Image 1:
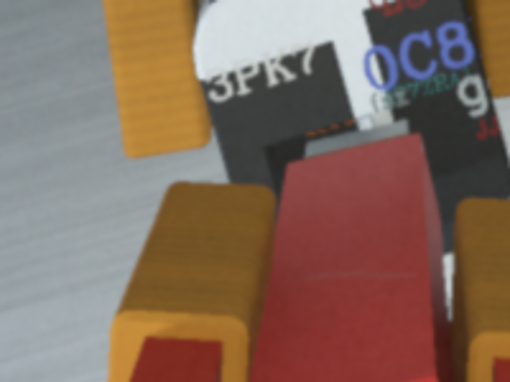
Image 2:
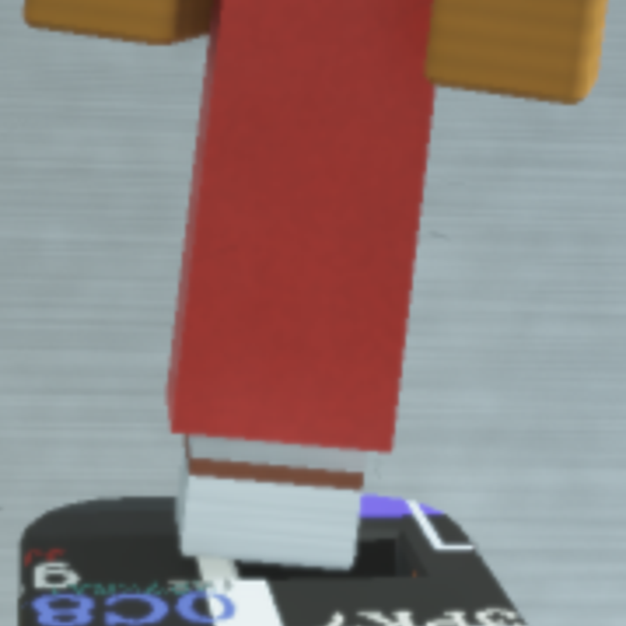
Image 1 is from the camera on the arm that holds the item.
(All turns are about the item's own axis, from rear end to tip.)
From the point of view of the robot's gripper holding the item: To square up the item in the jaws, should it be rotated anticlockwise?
No
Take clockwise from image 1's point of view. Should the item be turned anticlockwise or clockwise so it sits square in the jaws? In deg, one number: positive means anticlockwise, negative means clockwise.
-16
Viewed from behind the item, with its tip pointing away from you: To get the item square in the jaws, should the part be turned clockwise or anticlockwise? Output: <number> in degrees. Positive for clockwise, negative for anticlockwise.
16
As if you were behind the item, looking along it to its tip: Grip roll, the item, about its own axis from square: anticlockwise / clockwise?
Anticlockwise
